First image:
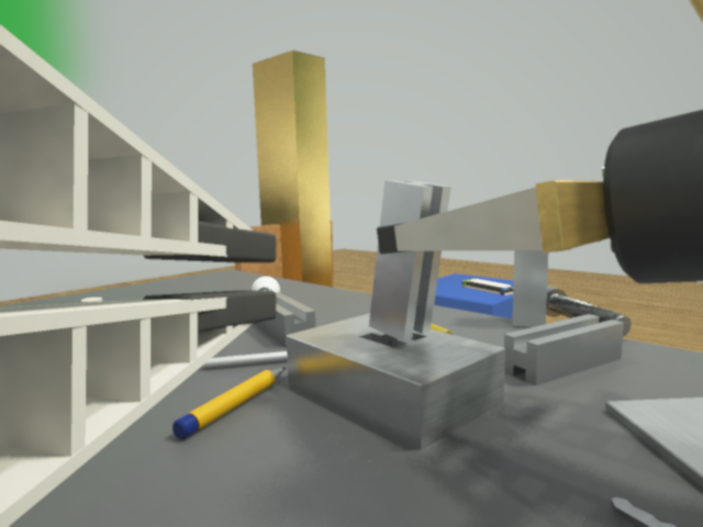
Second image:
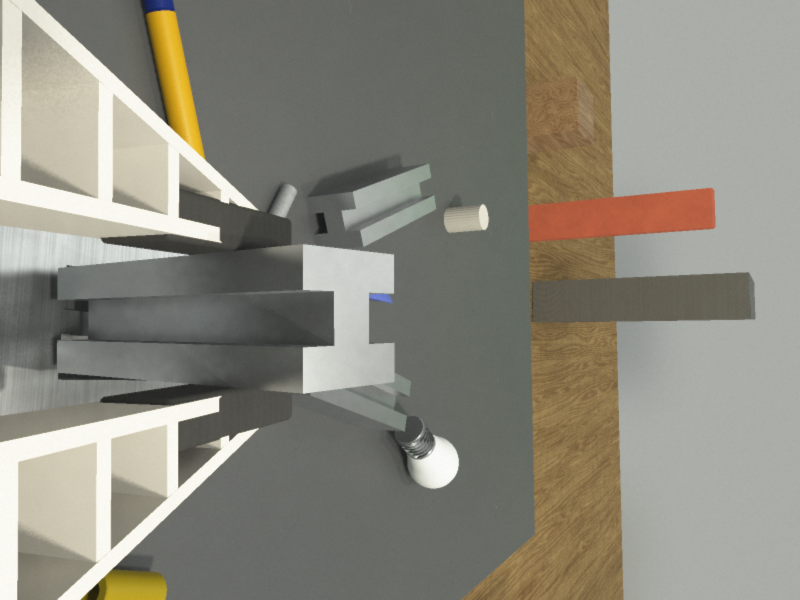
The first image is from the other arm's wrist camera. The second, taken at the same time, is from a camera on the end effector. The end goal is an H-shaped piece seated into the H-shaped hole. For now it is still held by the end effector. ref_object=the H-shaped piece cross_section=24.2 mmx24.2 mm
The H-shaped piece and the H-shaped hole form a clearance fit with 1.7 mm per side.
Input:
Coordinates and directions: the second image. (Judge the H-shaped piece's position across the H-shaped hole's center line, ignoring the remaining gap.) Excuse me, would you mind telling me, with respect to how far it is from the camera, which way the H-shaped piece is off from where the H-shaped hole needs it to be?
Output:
Too near the camera
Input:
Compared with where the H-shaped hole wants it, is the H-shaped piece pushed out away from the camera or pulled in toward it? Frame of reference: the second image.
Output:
Pulled in
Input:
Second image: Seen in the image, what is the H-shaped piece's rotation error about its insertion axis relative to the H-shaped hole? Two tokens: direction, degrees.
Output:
anticlockwise 4.9
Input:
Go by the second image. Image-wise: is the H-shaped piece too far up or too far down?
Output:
Too far up
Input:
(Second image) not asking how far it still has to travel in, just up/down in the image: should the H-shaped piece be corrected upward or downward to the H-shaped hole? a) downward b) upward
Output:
a
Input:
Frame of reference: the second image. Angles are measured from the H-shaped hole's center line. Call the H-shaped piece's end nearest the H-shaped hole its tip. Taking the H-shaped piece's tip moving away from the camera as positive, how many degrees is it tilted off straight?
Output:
8.8°
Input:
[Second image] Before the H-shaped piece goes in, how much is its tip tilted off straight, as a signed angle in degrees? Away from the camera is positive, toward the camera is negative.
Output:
+8.8°
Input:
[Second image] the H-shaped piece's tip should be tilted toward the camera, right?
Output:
yes
